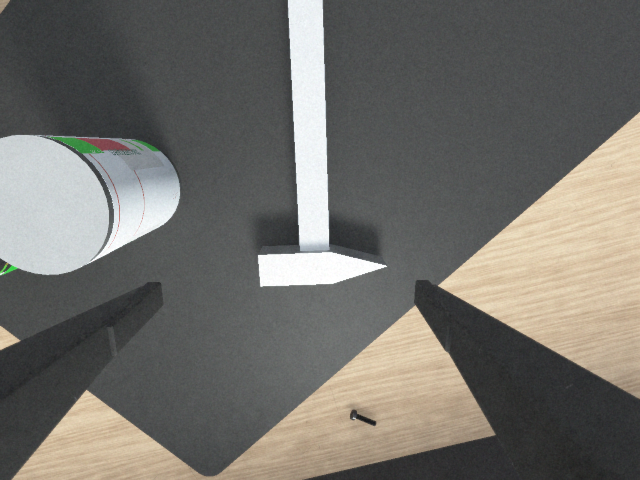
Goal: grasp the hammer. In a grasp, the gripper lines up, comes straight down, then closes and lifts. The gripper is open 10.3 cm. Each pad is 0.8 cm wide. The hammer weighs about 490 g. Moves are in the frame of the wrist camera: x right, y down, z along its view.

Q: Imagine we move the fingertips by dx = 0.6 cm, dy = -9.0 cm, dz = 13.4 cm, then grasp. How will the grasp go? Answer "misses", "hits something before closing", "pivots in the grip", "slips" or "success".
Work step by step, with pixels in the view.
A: Open fingertips: (245, 151) and (377, 151)
Their height above the table: 1.0 cm
Way in: clear.
The fingers overlap it by 0.9 cm from their tips.
Width at the pads: 2.3 cm
Once gripped, the pads press on it head-on.
Weight: about 490 g
Center of mass: (310, 250), 8.0 cm horizontally from the middle of where it's gripped
That's more twist than the pads can resist.
Answer: pivots in the grip

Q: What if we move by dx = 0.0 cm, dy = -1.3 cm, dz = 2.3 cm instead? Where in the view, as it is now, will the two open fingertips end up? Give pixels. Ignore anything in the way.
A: (183, 258) and (402, 257)
